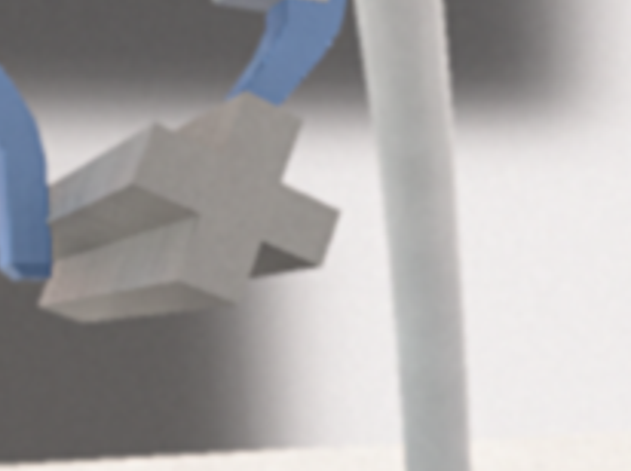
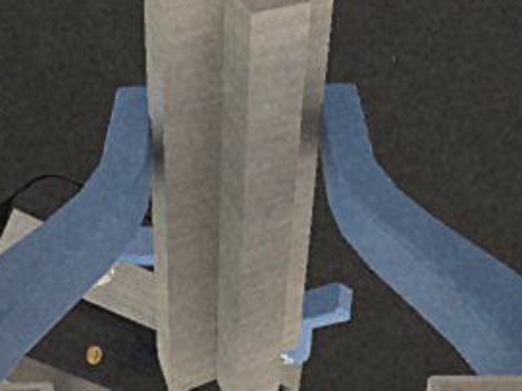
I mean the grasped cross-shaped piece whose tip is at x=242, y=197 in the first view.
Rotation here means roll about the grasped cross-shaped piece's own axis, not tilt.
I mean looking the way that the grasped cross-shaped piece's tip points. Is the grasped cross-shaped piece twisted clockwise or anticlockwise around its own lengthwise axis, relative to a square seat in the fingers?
anticlockwise
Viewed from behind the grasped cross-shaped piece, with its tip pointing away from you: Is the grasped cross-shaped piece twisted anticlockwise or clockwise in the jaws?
anticlockwise
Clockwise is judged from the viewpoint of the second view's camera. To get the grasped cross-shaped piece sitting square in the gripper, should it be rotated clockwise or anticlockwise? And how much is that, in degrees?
22.0 deg clockwise
